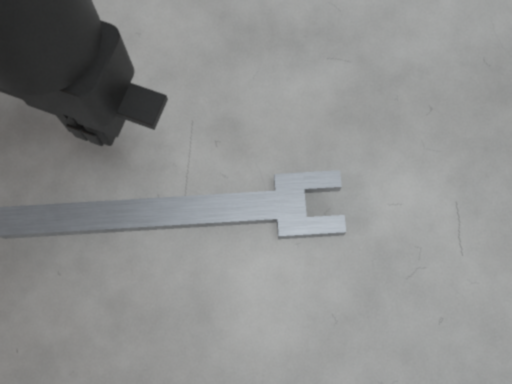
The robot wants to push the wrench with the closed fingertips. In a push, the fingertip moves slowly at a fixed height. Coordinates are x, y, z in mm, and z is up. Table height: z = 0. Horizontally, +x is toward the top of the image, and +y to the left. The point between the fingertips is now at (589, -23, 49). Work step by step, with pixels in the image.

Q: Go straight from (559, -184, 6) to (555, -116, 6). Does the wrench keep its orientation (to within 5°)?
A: Center of mass: (185, 212)
Path: (382, 198) to (268, 205)
The line of the push goes through the center of mass.
That leaves almost no lever to turn it.
Answer: Yes
